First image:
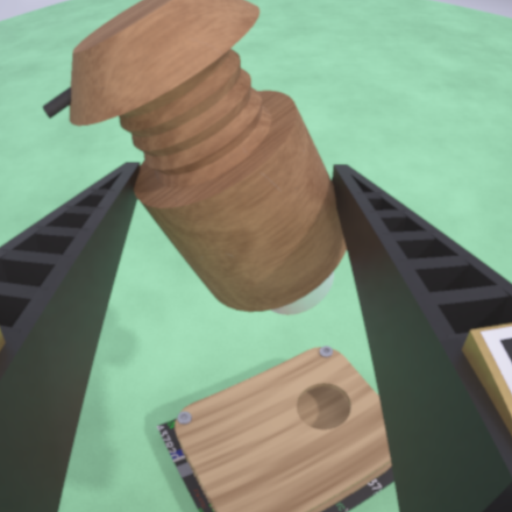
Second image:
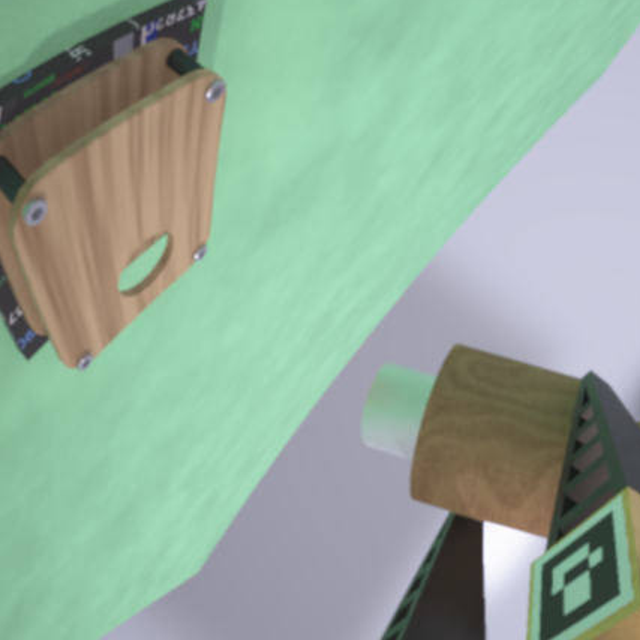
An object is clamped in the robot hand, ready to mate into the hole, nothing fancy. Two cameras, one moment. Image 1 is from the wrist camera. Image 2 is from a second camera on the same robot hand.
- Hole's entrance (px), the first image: (324, 405)
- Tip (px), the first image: (298, 284)
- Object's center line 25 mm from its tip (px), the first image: (258, 219)
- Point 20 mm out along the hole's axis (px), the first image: (330, 380)
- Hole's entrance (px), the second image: (146, 264)
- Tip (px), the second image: (377, 403)
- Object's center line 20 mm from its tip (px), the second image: (457, 428)
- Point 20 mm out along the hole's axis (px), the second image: (196, 311)
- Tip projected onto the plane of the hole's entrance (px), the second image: (163, 221)
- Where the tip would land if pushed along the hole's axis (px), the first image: (286, 407)
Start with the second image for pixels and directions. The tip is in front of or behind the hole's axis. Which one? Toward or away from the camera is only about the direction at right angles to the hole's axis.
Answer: In front
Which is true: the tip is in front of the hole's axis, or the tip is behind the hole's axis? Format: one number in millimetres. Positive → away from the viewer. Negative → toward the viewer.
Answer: -8
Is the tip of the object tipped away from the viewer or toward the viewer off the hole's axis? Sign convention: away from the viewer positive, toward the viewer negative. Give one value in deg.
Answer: 15
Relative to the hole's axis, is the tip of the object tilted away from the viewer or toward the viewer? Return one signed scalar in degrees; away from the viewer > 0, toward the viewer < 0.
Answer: 15
